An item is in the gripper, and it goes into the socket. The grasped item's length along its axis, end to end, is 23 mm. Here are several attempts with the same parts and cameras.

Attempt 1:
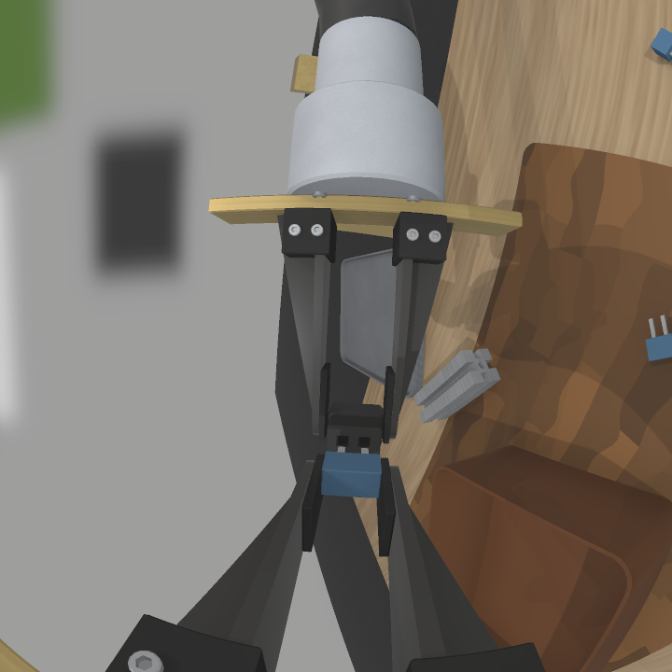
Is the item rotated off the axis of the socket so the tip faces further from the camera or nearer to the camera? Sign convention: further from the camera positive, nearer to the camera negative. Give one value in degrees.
0.0

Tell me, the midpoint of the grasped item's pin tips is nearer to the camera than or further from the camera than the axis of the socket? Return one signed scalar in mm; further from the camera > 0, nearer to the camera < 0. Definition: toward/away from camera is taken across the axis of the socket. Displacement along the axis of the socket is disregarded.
0.0

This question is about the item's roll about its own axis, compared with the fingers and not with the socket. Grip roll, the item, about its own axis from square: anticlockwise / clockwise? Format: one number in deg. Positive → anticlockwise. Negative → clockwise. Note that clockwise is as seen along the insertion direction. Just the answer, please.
0.0
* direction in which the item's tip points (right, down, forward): [0.07, -0.13, 0.99]

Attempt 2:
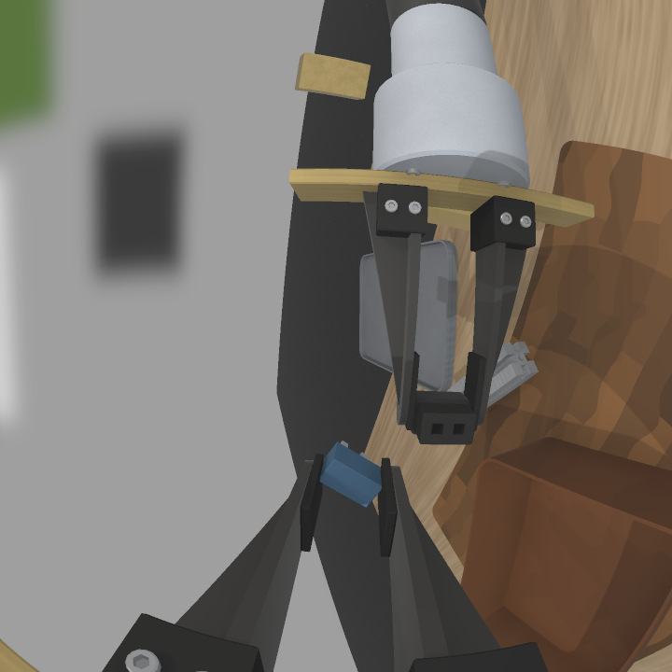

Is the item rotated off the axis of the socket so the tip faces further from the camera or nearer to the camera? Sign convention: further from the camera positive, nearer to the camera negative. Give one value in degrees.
0.0

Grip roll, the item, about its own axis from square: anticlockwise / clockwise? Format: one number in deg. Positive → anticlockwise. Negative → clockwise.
-30.3
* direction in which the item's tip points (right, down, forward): [0.07, -0.13, 0.99]

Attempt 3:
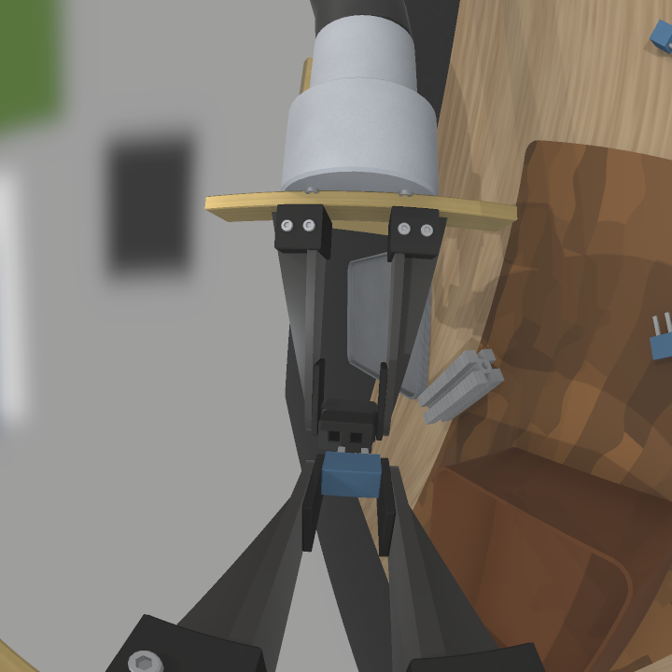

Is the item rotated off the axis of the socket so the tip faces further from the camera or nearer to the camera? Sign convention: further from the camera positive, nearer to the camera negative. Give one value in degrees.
-0.3

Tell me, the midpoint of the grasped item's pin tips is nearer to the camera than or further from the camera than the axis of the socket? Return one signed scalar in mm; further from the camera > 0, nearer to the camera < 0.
1.5

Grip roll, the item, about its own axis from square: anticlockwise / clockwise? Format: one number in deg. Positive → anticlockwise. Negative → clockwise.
0.0
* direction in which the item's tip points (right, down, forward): [0.07, -0.13, 0.99]

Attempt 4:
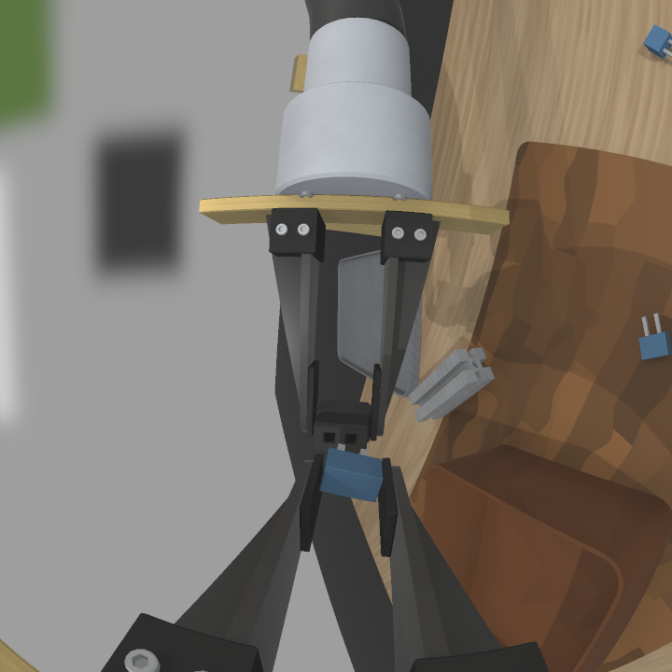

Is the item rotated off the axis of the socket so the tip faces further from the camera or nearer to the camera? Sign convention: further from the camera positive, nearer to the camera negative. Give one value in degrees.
-1.6

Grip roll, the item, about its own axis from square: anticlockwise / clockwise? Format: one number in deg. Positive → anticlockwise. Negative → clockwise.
-11.2
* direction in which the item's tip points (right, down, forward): [0.05, -0.16, 0.99]

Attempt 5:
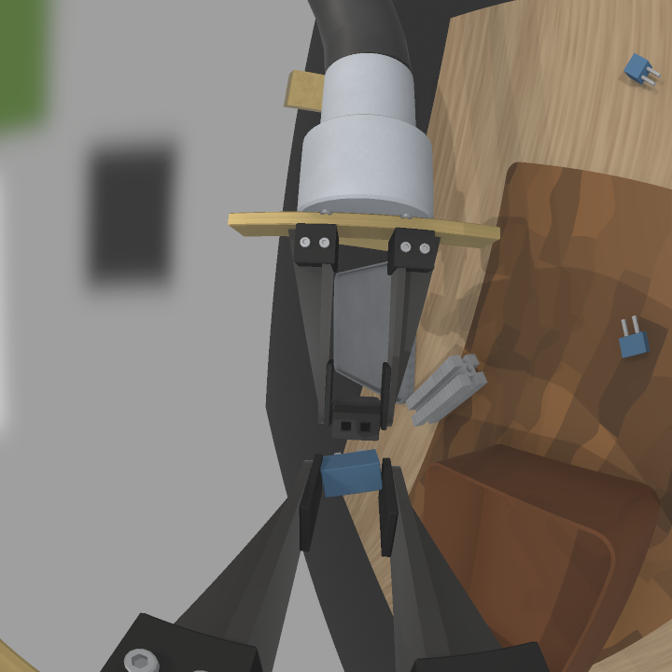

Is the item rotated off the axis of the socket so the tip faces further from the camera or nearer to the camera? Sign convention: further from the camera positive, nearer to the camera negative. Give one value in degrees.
4.4

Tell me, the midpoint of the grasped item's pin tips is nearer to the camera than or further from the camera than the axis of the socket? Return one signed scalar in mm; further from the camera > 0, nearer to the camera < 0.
1.5

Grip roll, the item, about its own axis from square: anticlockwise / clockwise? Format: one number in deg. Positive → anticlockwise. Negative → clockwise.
11.2
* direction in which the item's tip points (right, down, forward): [-0.01, -0.01, 1.00]

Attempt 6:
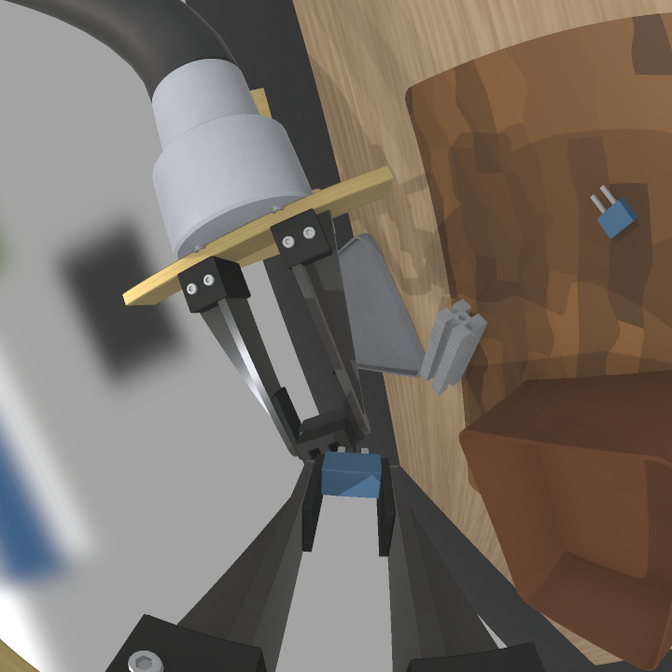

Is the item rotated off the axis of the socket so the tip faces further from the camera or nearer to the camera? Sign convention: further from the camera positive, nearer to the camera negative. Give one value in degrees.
0.0

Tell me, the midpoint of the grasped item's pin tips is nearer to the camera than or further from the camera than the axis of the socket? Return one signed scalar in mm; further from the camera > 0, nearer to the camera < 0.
-5.4

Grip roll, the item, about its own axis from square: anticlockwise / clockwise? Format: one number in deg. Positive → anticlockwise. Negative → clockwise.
0.0
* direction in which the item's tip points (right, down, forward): [0.07, -0.13, 0.99]
